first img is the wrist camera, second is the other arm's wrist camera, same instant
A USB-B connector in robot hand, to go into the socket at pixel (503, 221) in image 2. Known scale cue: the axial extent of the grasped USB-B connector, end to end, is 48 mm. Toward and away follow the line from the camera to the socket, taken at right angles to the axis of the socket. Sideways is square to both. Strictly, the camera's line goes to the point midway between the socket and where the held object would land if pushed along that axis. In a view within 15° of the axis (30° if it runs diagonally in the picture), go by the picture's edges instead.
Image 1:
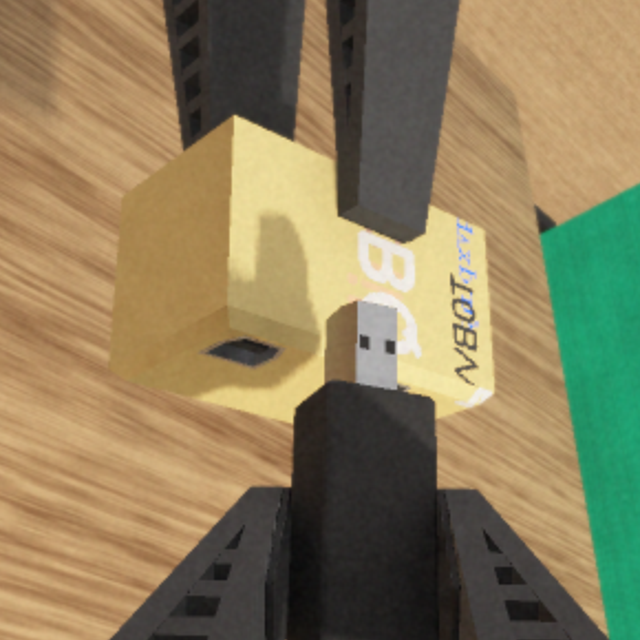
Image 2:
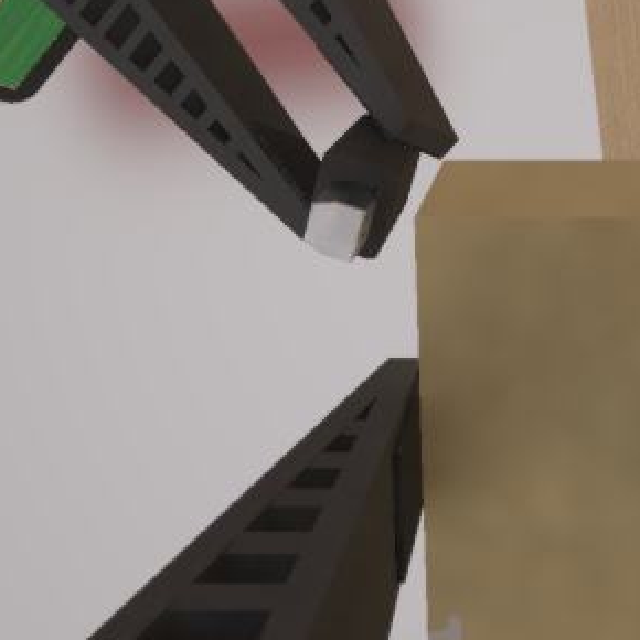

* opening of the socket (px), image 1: (245, 351)
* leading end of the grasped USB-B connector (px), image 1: (365, 313)
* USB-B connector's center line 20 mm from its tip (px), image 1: (363, 463)
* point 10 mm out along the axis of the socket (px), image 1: (243, 418)
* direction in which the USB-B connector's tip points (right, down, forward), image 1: [0.01, -0.92, 0.40]
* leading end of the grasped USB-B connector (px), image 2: (333, 229)
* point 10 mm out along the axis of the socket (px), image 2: (506, 203)
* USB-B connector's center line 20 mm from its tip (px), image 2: (360, 193)
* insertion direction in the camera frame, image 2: [0.00, 0.23, -0.97]
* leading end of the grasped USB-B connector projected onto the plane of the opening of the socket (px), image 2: (330, 232)
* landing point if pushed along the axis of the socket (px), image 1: (365, 302)
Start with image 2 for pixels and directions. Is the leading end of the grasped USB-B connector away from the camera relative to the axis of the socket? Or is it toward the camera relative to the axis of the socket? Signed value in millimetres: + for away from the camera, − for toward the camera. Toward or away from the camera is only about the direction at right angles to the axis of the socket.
+12.1
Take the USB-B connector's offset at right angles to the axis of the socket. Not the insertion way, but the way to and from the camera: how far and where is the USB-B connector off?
12.1 mm too far from the camera
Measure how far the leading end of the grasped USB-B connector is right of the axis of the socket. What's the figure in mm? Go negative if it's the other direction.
-20.4
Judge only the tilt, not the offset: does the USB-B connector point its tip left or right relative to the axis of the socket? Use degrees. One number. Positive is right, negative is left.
0
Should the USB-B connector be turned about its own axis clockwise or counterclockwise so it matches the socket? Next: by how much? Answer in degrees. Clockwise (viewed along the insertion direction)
17° clockwise
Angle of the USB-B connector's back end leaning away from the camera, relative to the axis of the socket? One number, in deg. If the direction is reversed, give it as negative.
-2
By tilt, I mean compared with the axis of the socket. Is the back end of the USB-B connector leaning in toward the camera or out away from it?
toward
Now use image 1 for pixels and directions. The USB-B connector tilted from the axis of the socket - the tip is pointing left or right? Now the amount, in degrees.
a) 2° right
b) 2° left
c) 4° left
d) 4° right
a
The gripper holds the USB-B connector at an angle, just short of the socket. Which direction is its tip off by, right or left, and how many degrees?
Right, 2 degrees
